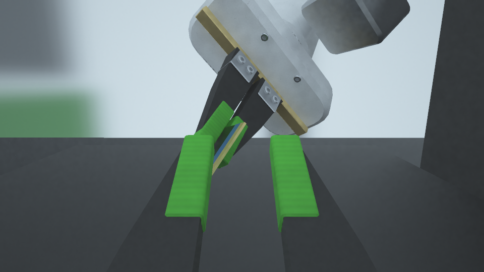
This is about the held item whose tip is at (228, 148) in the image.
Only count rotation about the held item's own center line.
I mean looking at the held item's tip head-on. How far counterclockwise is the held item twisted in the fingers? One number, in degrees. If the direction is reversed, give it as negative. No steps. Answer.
+7
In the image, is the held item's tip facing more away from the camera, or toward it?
Toward
